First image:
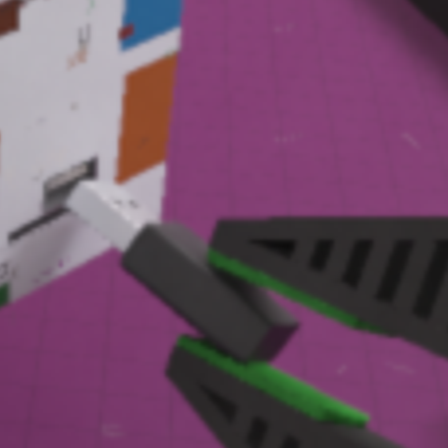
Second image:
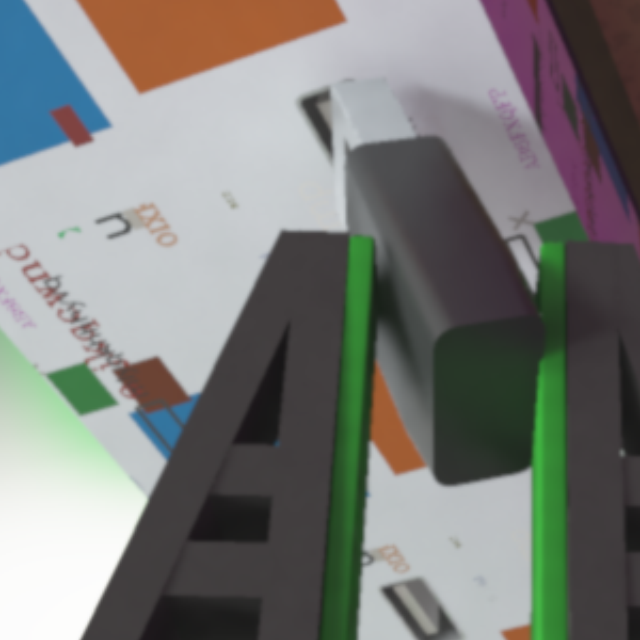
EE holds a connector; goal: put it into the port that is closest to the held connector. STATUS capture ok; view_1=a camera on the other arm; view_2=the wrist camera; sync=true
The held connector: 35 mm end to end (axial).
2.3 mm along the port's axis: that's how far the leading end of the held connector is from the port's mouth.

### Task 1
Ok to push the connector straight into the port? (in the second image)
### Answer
No. Swing the connector's rear end 16.6° left and 9.1° farther from the camera, pivoting on its tip. Roll it 24.4° counterclockwise, as seen from its rear end. Shift the connector 2.1 mm farther from the camera. Then push it straight in.
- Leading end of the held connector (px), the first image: [89, 192]
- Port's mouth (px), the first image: [70, 184]
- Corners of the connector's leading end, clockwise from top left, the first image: [80, 178], [114, 182], [98, 206], [63, 203]
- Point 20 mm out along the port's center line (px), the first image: [183, 229]
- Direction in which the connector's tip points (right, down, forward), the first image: [-0.70, -0.61, 0.37]
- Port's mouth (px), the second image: [358, 148]
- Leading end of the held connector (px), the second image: [359, 145]
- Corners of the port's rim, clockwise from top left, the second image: [297, 99], [353, 80], [416, 195], [363, 212]
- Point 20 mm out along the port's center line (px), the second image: [339, 306]
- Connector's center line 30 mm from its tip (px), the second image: [464, 355]
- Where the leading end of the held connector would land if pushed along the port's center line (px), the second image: [361, 129]
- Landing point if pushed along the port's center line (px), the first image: [77, 187]
